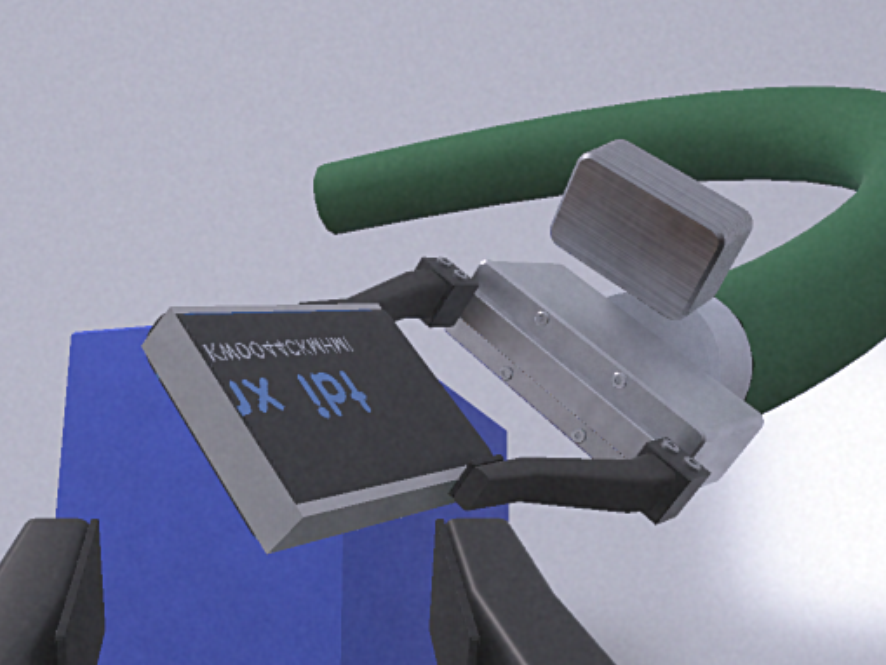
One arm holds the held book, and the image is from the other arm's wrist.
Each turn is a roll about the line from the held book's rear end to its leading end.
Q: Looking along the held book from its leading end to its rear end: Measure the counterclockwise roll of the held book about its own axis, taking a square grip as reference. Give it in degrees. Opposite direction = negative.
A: -11.6
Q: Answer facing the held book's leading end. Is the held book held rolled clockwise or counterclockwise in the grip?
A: Clockwise
